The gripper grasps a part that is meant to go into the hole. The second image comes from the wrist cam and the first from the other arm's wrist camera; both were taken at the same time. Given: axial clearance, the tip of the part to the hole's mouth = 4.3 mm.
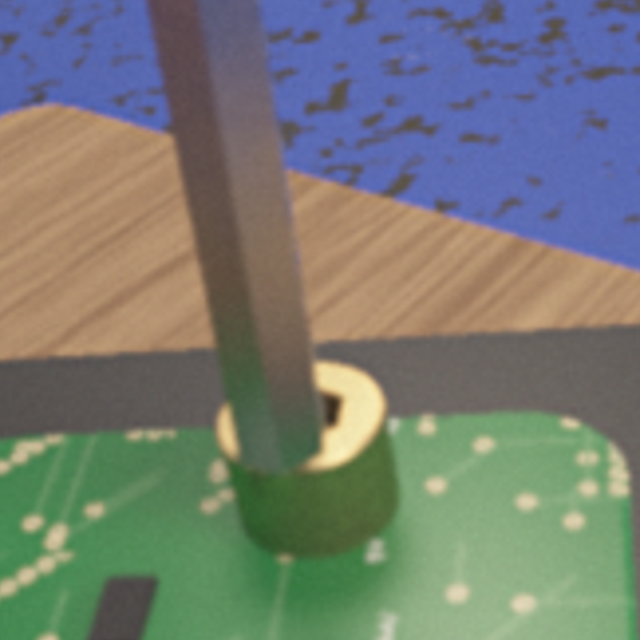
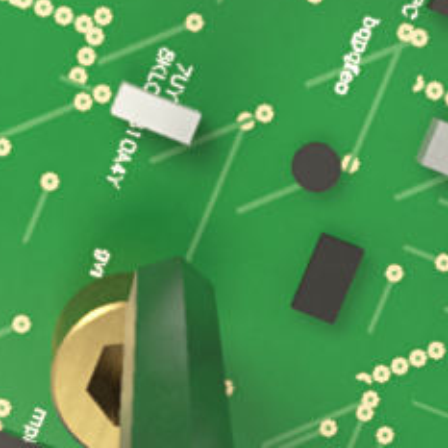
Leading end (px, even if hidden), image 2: (170, 296)
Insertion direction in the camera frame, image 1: [0.11, 0.74, 0.67]
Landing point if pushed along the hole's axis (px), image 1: (292, 485)

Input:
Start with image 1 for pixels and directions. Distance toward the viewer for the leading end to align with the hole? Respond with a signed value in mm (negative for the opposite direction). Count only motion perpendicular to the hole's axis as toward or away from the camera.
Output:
-10.5

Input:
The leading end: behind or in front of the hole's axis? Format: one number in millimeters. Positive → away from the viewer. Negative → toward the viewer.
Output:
-10.5
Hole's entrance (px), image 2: (133, 382)
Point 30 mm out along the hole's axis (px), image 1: (236, 134)
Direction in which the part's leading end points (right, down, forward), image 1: [0.07, 0.79, 0.62]
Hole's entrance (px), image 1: (300, 413)

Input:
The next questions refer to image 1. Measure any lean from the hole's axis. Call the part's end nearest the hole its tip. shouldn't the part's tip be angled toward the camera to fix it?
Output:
no

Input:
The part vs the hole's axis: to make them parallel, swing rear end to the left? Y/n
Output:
Yes
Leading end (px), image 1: (283, 449)
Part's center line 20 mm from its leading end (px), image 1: (248, 251)
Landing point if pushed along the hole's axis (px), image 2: (167, 284)

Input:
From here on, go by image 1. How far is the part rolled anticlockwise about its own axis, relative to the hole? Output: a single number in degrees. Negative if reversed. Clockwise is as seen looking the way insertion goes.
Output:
9

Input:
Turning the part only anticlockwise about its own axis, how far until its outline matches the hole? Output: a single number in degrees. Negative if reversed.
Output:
-9
